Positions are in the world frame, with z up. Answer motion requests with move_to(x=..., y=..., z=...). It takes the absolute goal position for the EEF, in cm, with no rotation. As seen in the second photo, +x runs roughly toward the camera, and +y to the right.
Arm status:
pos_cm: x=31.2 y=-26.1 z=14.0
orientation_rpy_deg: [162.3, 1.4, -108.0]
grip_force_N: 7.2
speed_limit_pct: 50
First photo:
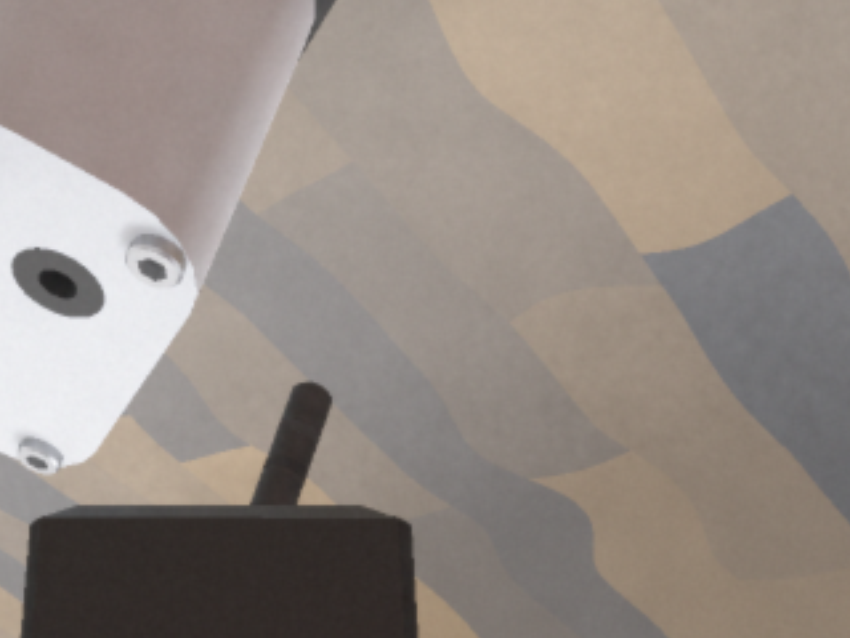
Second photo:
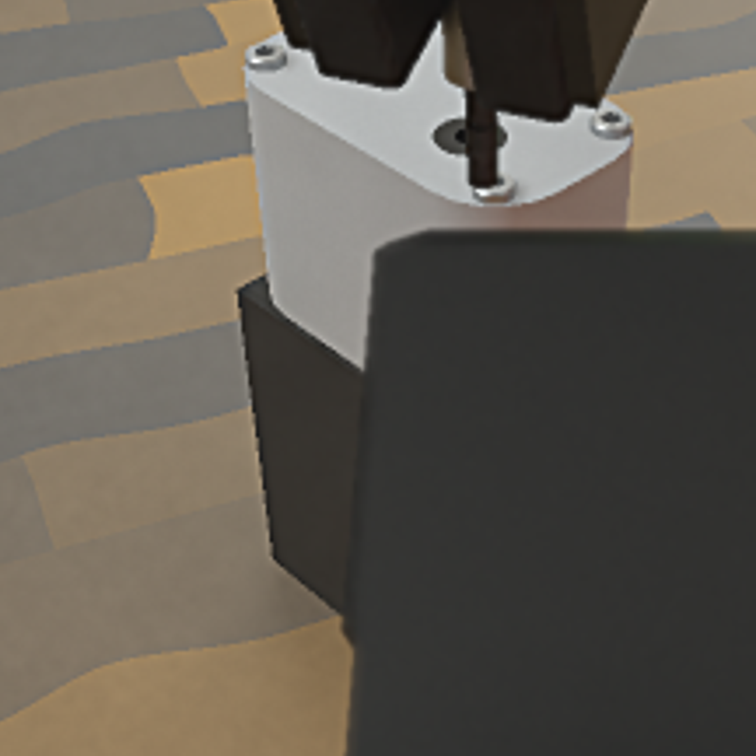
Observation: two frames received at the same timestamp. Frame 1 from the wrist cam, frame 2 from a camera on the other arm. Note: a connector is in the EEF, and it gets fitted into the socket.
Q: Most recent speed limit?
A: 50%
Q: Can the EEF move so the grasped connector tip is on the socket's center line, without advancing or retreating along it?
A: move_to(x=27.9, y=-26.6, z=14.0)
